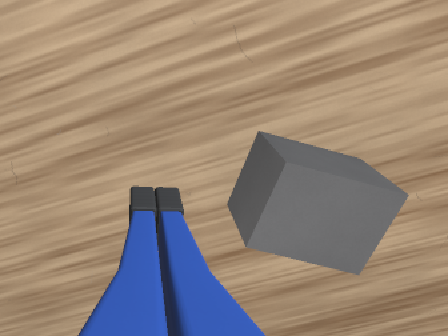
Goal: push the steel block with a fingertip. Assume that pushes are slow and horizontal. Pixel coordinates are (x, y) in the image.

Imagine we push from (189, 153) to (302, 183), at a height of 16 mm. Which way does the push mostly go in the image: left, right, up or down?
right

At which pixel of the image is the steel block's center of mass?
(306, 200)

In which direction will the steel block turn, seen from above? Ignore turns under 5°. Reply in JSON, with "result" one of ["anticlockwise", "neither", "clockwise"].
{"result": "clockwise"}
